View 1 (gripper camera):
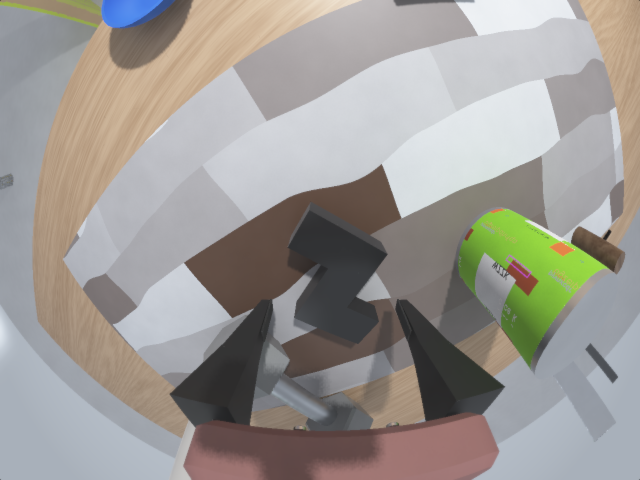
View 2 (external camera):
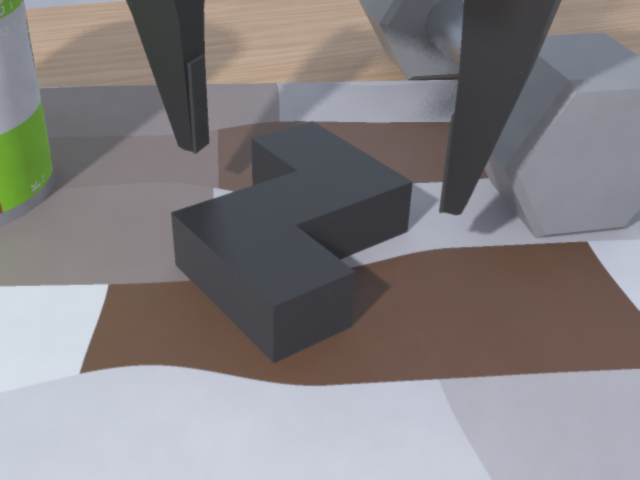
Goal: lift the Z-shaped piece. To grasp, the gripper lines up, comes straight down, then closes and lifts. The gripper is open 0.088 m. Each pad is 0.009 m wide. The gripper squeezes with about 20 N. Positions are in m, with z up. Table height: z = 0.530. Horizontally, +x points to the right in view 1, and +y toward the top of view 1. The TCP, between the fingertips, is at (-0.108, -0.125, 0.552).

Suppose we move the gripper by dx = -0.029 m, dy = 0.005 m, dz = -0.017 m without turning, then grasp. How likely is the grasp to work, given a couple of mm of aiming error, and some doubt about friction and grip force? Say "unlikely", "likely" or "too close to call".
too close to call
